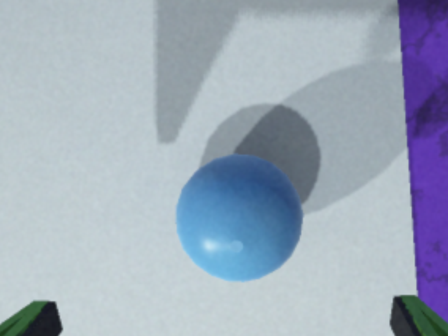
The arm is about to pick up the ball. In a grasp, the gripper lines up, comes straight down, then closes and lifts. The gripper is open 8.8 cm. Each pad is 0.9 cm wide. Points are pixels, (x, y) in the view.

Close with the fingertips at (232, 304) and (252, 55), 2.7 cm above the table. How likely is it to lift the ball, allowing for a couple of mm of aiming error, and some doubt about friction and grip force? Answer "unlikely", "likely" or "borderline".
likely
